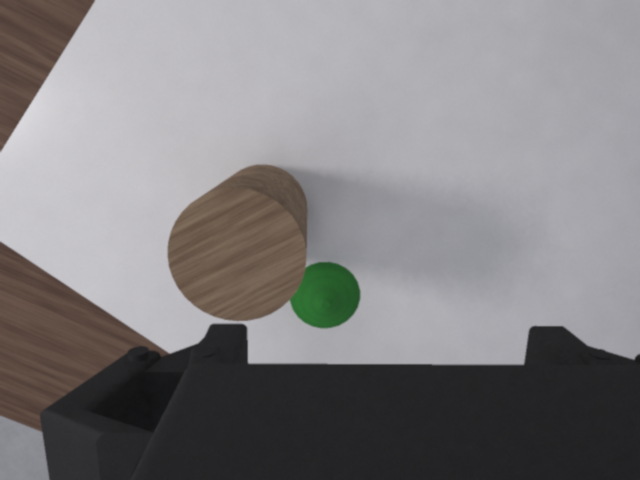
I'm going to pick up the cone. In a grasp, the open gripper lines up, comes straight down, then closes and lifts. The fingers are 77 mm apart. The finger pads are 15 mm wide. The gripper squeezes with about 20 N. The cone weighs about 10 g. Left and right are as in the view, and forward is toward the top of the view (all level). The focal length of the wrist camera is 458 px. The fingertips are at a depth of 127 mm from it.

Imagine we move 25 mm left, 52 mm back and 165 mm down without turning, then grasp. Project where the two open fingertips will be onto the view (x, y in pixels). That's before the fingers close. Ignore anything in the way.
(245, 302) and (362, 303)

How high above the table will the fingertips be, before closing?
11 mm

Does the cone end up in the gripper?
No.
